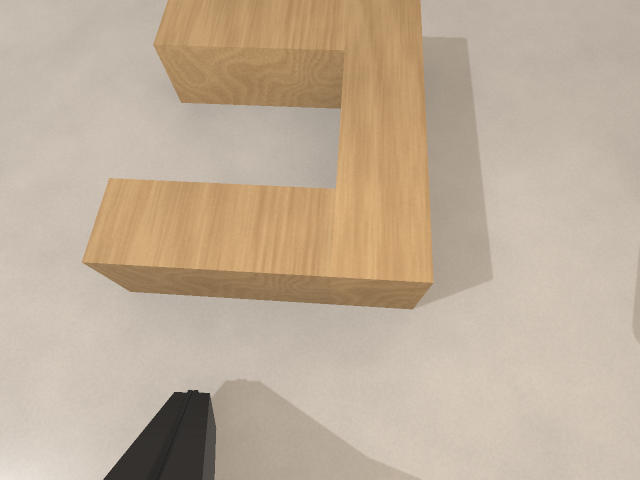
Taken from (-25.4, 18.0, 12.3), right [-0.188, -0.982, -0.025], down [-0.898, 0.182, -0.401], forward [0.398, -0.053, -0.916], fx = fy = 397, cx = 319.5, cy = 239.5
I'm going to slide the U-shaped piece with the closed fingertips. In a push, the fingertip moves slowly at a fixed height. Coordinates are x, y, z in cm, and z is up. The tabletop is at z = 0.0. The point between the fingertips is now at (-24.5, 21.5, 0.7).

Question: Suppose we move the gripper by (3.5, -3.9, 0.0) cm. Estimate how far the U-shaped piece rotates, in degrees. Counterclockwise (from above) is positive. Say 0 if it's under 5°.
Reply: 7
